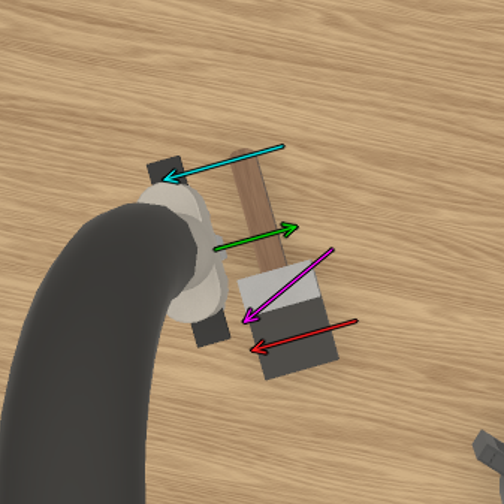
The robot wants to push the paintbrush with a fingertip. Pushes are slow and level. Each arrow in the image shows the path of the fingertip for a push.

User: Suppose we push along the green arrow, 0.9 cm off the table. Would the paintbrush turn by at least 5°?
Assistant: Yes
